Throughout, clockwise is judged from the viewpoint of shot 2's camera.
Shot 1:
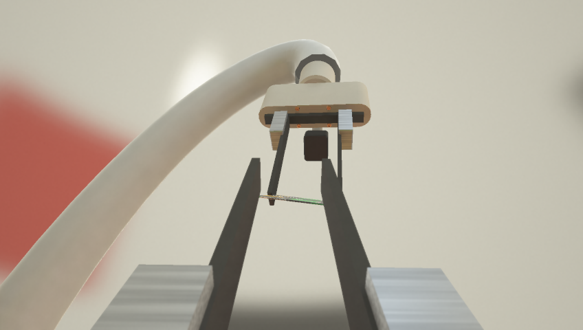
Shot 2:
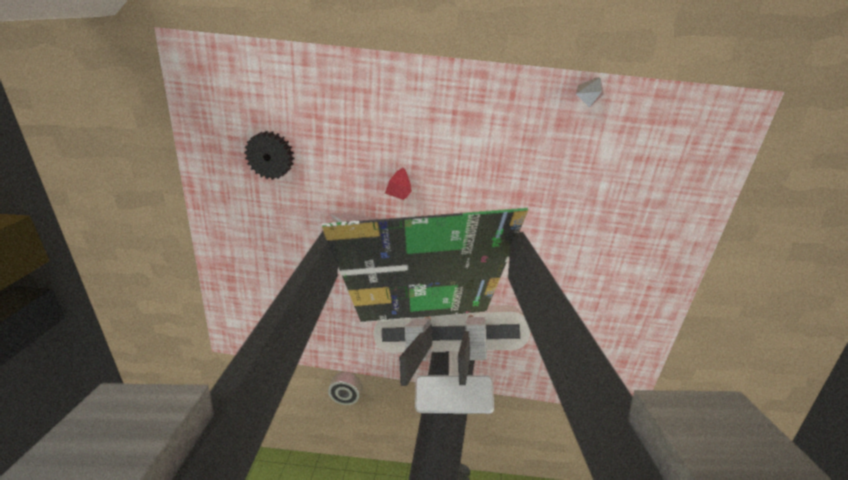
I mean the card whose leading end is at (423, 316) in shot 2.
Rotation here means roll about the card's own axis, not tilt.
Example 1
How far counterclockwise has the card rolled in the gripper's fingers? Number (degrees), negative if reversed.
6

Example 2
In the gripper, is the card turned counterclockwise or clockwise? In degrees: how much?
Counterclockwise, 6°

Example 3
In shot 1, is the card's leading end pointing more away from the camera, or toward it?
Toward
